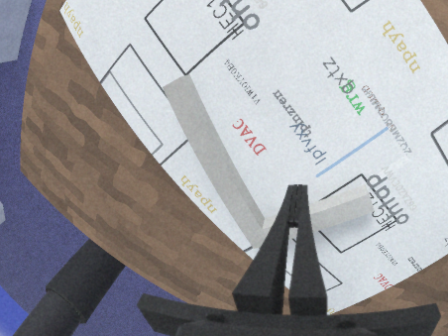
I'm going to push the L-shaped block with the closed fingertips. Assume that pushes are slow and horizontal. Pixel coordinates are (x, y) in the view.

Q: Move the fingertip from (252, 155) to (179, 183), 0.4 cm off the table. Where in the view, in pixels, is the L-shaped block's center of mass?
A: (256, 188)

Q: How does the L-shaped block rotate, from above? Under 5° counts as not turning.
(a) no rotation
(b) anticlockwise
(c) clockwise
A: b
